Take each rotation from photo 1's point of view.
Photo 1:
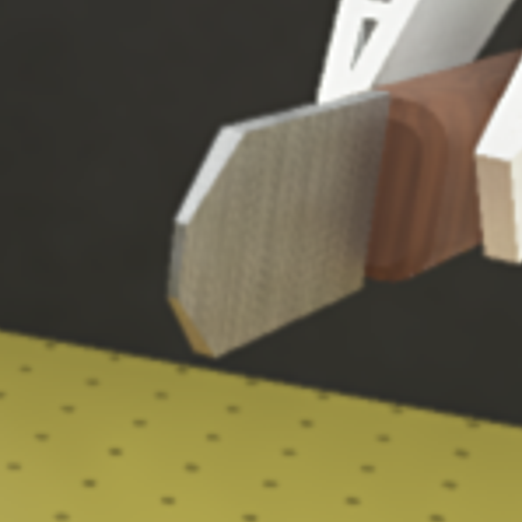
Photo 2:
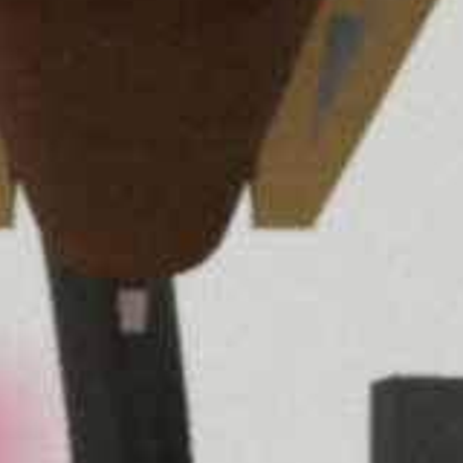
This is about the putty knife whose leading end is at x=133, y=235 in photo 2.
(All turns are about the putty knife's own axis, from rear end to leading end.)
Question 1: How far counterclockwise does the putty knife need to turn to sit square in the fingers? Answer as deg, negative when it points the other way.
0
